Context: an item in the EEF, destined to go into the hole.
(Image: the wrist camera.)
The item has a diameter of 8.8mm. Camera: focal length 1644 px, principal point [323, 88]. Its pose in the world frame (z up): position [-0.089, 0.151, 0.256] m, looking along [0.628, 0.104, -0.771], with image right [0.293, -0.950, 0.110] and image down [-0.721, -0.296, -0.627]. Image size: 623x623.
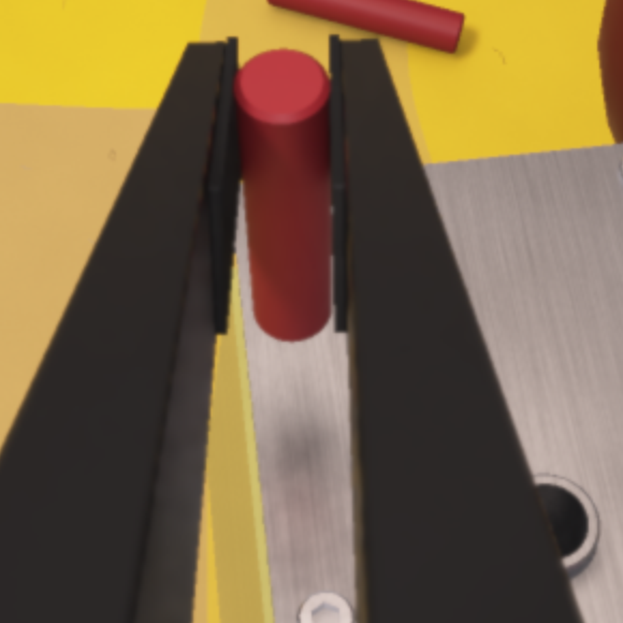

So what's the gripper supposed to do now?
Shift the item 30.0 mm right and 15.0 mm closer to the camera. Then guide it straight in.

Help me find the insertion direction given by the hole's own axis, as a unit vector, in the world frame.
[0.05, -0.11, -0.99]

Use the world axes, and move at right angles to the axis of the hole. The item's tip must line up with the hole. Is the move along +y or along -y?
-y

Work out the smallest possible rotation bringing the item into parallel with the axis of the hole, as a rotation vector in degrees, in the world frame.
[0, 0, 0]

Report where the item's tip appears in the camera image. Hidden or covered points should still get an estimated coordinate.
[292, 310]

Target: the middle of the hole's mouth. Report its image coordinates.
[548, 521]

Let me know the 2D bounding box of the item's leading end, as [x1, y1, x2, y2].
[258, 281, 326, 339]

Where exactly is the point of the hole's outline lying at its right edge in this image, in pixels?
[588, 525]

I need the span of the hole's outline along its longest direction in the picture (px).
83

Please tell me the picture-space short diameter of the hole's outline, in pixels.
75

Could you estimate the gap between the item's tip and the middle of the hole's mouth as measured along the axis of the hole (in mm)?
15.3

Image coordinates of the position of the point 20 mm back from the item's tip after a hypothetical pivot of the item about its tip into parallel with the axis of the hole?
[287, 208]
